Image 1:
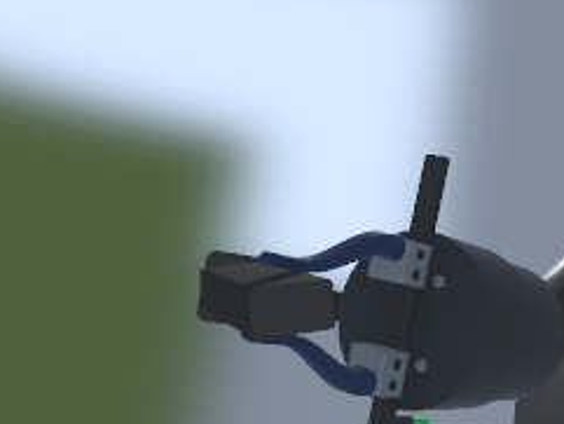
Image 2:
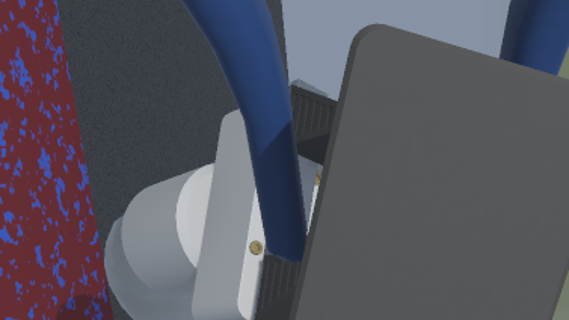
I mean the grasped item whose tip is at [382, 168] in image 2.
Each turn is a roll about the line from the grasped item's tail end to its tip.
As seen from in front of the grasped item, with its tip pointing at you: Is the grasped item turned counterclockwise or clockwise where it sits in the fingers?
counterclockwise

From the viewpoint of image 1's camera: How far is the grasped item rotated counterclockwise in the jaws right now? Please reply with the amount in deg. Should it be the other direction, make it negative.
+18

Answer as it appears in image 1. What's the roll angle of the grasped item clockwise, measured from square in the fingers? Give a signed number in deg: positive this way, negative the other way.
-18

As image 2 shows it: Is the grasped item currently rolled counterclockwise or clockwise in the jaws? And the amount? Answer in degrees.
18 degrees clockwise
